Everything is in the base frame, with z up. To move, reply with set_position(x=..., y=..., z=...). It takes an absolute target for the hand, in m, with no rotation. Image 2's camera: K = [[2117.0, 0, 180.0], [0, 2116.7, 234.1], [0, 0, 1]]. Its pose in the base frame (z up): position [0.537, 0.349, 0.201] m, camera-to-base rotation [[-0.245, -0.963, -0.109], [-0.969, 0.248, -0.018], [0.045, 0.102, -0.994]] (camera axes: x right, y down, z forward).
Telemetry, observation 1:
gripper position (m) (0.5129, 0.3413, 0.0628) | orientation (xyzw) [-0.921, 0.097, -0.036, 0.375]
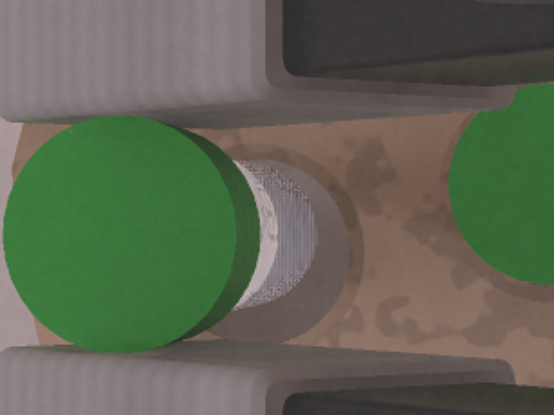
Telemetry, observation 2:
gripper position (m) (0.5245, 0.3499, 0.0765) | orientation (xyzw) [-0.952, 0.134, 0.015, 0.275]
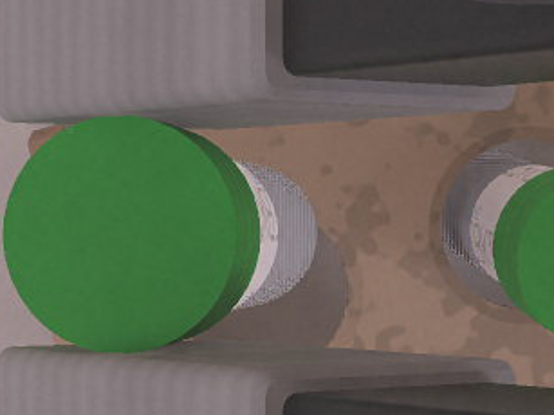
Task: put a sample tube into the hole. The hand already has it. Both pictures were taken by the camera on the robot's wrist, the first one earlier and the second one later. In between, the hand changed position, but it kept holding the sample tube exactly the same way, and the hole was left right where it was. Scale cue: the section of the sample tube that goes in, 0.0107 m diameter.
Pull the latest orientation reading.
[-0.952, 0.134, 0.015, 0.275]
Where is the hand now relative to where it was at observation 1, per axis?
(0.0116, 0.0086, 0.0137)
